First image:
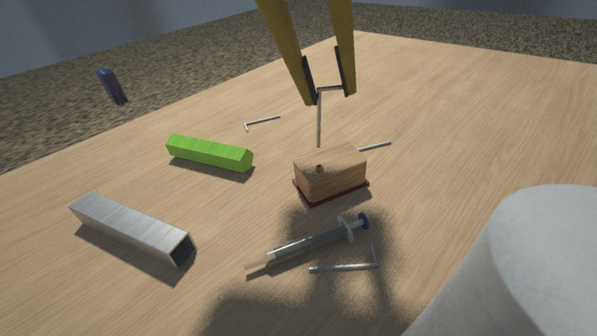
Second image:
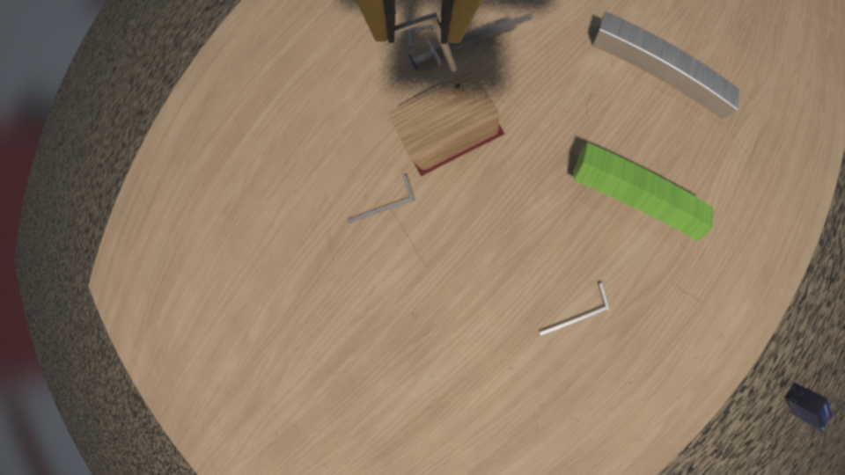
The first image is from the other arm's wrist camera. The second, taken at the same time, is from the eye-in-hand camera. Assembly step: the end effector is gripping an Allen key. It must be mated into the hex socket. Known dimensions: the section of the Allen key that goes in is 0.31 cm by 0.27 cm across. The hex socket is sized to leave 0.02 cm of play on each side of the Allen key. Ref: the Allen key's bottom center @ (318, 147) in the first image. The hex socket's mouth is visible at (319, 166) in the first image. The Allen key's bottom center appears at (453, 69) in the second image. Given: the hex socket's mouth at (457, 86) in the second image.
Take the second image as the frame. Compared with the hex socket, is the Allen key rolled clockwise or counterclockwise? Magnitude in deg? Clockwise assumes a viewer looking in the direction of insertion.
Unclear from this view: somewhere between 42 degrees clockwise and 5 degrees counterclockwise. A closer look or another angle would help.
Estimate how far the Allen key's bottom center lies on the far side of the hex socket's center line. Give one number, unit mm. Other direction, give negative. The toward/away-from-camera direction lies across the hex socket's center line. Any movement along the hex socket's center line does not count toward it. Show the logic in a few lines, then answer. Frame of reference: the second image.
The second image: bottom at (453, 69), hex socket at (457, 86)
The first image: bottom at (318, 147), hex socket at (319, 166)
Let g be the gap along the axis, d the offset away from the second image's camera, and s the offset to the right in the second image
s ≈ 0.1 mm
In the second image it looks 8.6 mm out along the axis: 0.47 g + 0.88 d = 8.6
In the first image it looks 13.9 mm out along the axis: 0.77 g - 0.63 d - 0.1 s = 13.9
Solving: g = 18.1 mm, d = 0.1 mm
Final answer: +0.1
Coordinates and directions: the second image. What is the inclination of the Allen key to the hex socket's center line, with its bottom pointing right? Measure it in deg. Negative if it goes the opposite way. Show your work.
Bottom at (453, 69)
30 mm back along its center line: (441, 35)
If it were straight, that would be at (445, 34)
The difference has a component of 4.4 px left
At about 2.46 px/mm, that's 4.4 / 2.46 = 1.8 mm
Its rear end leans asin(1.8 / 30) = 3° that way, so its bottom points right
Final answer: +3
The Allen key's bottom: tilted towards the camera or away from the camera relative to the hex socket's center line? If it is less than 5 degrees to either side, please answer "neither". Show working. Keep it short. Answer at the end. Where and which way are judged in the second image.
If it were straight, the Allen key would be seen about 31° from end-on
It's seen about 30° from end-on
Its rear end leans 31 - 30 = 1° towards the camera, so its bottom points away from the camera
Final answer: neither
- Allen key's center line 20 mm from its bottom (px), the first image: (318, 122)
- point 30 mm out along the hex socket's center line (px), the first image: (317, 133)
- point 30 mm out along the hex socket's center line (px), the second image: (450, 56)
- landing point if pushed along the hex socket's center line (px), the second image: (457, 85)
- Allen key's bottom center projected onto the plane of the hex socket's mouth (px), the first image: (319, 166)
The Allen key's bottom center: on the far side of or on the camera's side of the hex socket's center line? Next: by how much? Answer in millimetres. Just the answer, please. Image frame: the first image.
0.1 mm to the camera's side
